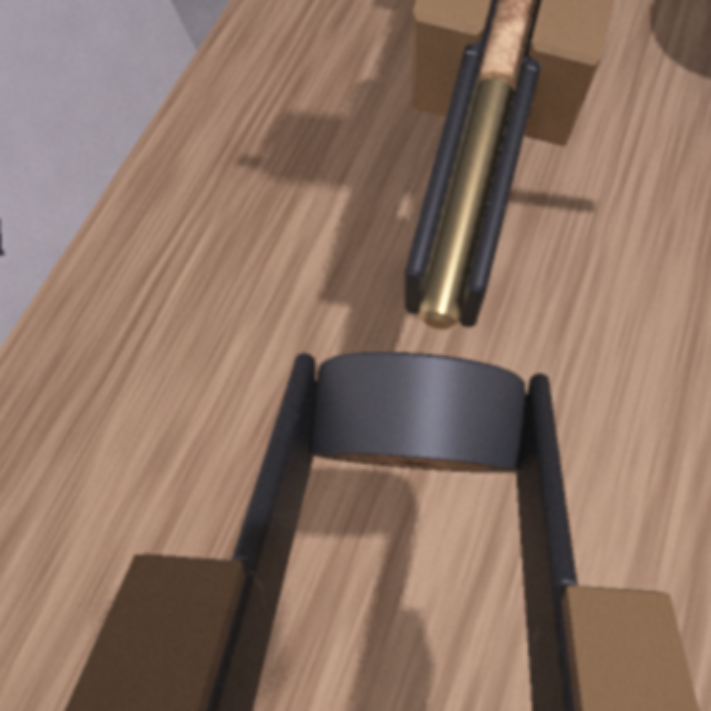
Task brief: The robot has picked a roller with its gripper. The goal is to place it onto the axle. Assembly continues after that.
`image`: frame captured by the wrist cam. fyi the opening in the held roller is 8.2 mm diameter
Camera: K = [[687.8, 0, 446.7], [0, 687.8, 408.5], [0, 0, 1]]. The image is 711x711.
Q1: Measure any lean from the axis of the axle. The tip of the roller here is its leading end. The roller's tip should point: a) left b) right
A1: b
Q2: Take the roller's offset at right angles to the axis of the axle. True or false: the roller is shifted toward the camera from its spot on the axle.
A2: False
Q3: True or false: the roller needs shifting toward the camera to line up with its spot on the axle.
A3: True
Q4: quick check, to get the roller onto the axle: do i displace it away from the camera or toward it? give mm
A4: toward the camera, 4 mm
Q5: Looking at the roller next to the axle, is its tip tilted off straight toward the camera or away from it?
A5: Its tip is tilted off toward the camera.
